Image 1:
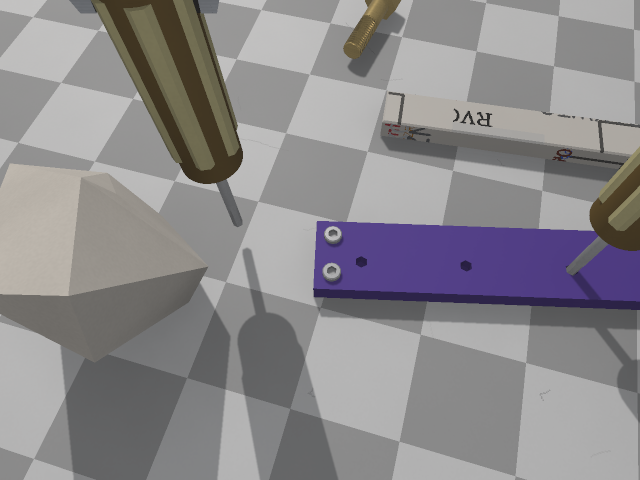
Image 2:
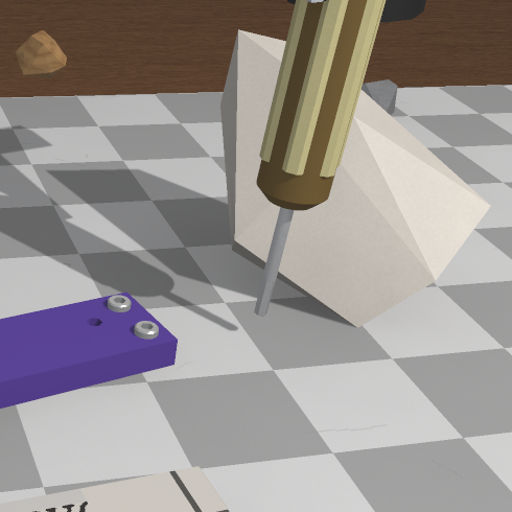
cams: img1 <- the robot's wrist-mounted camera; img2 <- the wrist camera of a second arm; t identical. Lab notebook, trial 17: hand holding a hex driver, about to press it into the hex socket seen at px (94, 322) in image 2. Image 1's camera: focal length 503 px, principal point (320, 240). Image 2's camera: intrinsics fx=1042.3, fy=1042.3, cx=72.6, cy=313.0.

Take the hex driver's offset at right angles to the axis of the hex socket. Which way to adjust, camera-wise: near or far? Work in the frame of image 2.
Near.

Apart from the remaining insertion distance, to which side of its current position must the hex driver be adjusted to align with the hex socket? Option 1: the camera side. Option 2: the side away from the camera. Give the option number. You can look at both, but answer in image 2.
1

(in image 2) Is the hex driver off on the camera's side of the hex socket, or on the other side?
the other side

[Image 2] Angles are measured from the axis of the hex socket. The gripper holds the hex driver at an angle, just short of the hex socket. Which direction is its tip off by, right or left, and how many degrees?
Left, 4 degrees

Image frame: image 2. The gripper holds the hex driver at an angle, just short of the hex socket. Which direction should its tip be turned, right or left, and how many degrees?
Right, 4 degrees

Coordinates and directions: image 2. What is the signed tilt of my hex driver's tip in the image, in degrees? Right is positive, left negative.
-4°

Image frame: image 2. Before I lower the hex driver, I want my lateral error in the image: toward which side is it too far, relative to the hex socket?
The right.

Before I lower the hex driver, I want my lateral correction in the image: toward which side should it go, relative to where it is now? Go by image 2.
The left.
